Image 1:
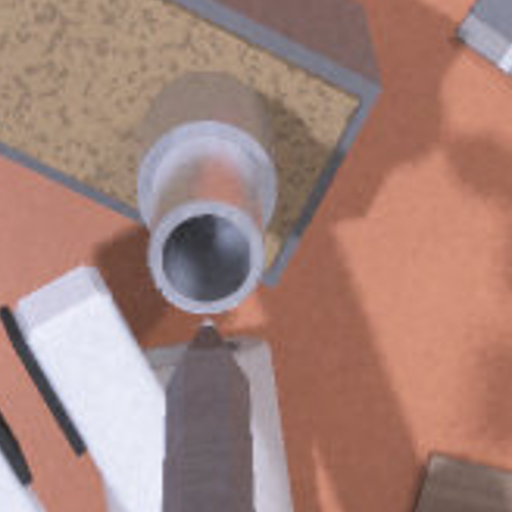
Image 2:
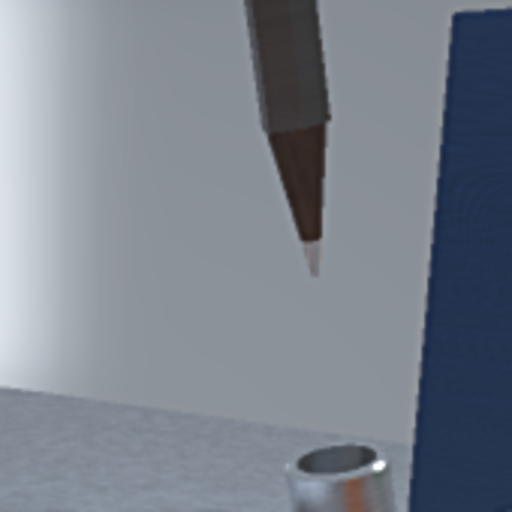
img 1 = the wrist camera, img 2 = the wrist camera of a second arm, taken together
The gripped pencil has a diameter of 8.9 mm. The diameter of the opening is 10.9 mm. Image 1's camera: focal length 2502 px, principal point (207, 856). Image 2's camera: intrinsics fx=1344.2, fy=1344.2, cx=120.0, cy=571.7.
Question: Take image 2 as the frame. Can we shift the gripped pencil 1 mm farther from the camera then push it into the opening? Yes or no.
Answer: No. That move goes the wrong way. Shift the gripped pencil 1 mm closer to the camera. Then guide it straight in.
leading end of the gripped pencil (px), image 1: (207, 322)
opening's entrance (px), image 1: (206, 258)
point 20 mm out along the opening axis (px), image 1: (206, 315)
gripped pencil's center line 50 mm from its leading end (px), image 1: (208, 503)
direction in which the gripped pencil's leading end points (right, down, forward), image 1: [0.00, -0.53, 0.85]
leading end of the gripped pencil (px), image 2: (315, 276)
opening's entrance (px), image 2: (336, 459)
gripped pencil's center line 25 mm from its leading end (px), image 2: (289, 72)
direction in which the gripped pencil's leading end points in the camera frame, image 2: [0.19, 0.90, 0.40]
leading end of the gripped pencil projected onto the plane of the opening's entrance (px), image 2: (339, 456)
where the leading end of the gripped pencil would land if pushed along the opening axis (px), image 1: (207, 251)
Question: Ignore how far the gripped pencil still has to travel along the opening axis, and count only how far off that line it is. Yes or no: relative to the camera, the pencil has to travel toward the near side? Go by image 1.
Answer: No
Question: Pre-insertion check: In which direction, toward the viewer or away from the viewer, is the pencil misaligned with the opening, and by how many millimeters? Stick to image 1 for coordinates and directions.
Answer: Toward the viewer, 1 mm
